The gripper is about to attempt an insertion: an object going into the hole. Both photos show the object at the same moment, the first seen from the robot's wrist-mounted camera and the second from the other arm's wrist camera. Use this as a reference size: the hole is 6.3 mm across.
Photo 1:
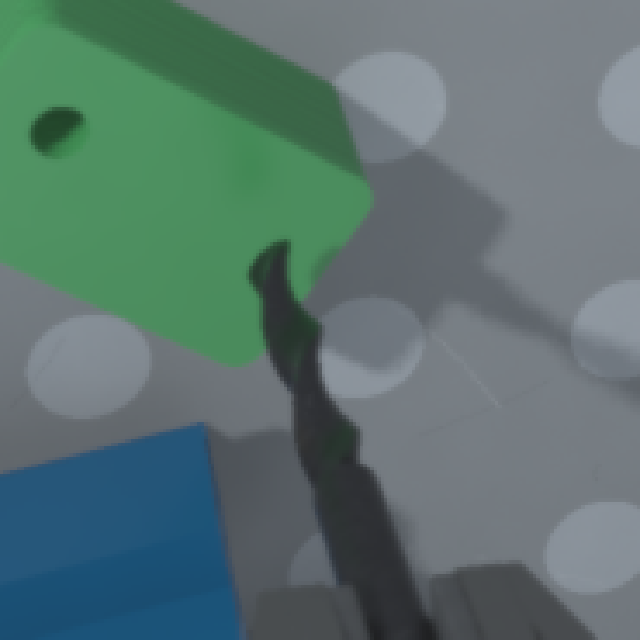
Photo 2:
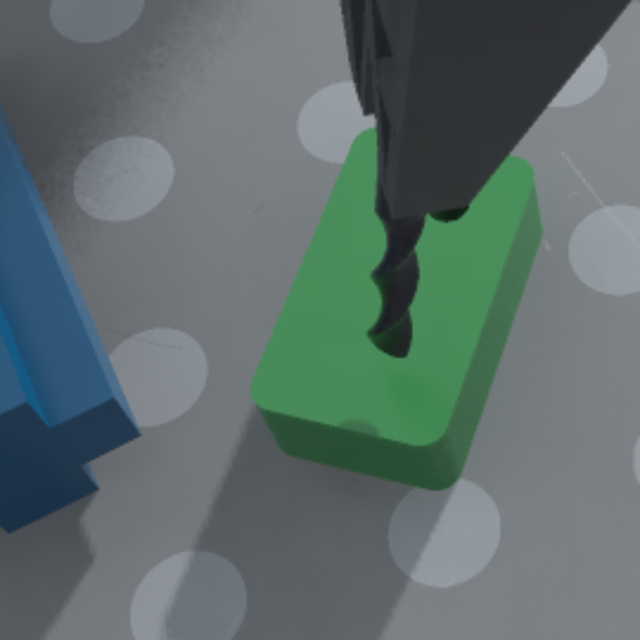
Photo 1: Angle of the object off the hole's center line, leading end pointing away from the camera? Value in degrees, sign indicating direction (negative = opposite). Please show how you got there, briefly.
Leading end at [269, 260]
30 mm back along its center line: [336, 463]
If it were straight, that would be at [332, 524]
The difference has a component of 52.7 px nearer to the camera
At about 9.19 px/mm, that's 52.7 / 9.19 = 5.7 mm
Its back end leans asin(5.7 / 30) = 11° that way, so its leading end points further from the camera
=> 11
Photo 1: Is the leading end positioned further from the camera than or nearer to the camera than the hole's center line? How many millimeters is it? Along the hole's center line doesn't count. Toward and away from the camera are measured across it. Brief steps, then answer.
Photo 1: leading end at [269, 260], hole at [59, 132]
Photo 2: leading end at [388, 344], hole at [447, 202]
Let g be the gap along the axis, d the offset away from photo 1's camera, and s the offset to the right in photo 1
s ≈ 19.5 mm
In photo 1 it looks 14.7 mm out along the axis: 0.62 g + 0.78 d - 0.07 s = 14.7
In photo 2 it looks -11.7 mm across the axis (right is positive): -0.98 d + 0.2 s = -11.7
Solving: g = 5.9 mm, d = 15.9 mm
=> 15.9 mm further
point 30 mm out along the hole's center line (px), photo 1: [78, 369]
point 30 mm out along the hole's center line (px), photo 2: [418, 83]
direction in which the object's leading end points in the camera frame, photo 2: [-0.19, 0.58, 0.80]
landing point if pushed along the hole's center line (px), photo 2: [395, 363]
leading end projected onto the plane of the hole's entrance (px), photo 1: [259, 219]
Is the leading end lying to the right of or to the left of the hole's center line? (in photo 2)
left
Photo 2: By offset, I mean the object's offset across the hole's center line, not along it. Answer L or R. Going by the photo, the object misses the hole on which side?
L
